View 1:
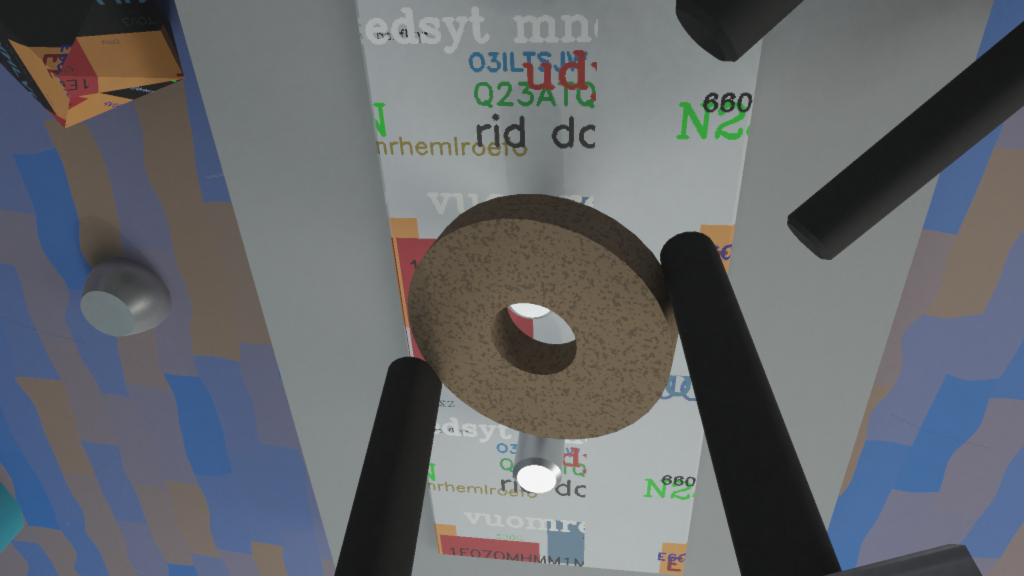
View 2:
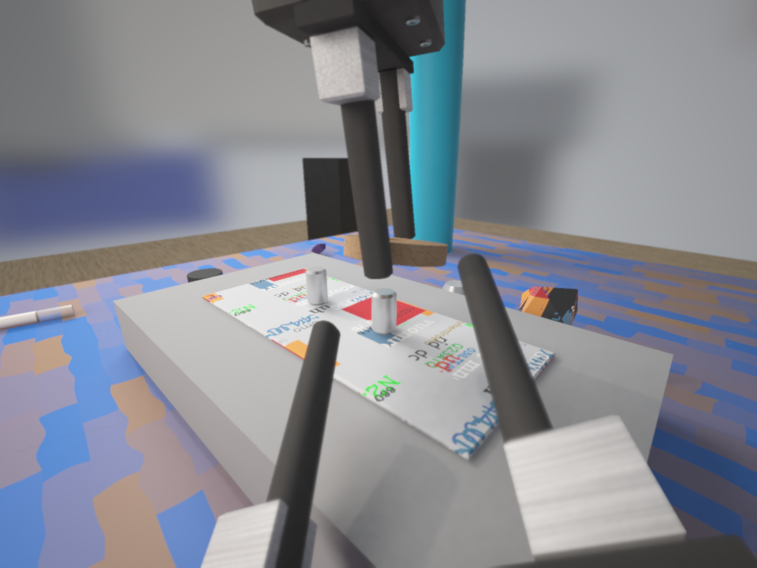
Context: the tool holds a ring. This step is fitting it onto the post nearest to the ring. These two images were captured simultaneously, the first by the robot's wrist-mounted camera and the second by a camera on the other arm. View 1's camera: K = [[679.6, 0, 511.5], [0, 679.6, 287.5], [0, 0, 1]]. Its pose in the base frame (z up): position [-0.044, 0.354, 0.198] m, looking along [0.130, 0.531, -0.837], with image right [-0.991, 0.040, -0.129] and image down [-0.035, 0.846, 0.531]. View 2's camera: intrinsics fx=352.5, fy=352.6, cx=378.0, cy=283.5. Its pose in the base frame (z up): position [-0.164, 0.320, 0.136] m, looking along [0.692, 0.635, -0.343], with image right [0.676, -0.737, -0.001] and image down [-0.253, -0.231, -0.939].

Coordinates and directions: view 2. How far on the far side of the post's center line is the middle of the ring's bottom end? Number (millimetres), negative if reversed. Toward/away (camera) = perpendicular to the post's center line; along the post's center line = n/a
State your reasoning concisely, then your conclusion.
View 2: leading end at [394, 259], post at [384, 291]
View 1: leading end at [547, 310], post at [531, 298]
Let g be the gap along the axis, d the offset away from view 2's camera, and s the offset to the right in view 2
s ≈ 5.1 mm
In view 2 it looks 16.2 mm out along the axis: 0.93 g + 0.36 d - 0.01 s = 16.2
In view 1 it looks 3.5 mm across the axis (right is positive): -0.62 d - 0.78 s = 3.5
Solving: g = 22.1 mm, d = -12.1 mm
Answer: -12.1

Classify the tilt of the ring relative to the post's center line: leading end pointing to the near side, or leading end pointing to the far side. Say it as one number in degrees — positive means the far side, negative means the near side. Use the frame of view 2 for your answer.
-10

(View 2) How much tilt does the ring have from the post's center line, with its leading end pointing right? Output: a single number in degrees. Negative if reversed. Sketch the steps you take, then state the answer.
Leading end at [394, 259]
10 mm back along its center line: [396, 239]
If it were straight, that would be at [394, 239]
The difference has a component of 1.8 px right
At about 2.03 px/mm, that's 1.8 / 2.03 = 0.9 mm
Its back end leans asin(0.9 / 10) = 5° that way, so its leading end points left
Answer: -5

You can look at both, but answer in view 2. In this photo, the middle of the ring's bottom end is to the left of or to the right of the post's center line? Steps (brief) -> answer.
Leading end at [394, 259], post at [384, 291]
Gap along the axis ≈ 22.1 mm
Pushed straight on, it lands at [393, 299]
Its miss has a component of 9.5 px right
Scale that way ≈ 1.86 px/mm
Offset = 9.5 / 1.86 = 5.1 mm
Answer: Right
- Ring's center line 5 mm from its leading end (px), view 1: [539, 325]
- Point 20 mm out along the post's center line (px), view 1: [521, 350]
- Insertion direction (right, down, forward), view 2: [0.00, 0.94, 0.34]
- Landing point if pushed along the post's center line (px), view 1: [555, 255]
